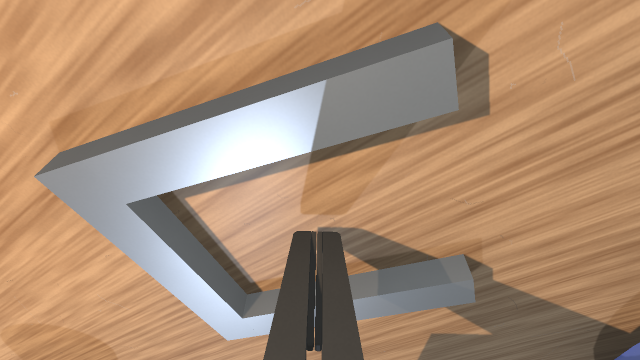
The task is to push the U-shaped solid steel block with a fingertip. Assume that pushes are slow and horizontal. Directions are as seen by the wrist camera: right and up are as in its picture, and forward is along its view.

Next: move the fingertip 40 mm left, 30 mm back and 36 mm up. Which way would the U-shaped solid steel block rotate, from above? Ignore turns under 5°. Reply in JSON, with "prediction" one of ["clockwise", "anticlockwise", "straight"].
{"prediction": "anticlockwise"}
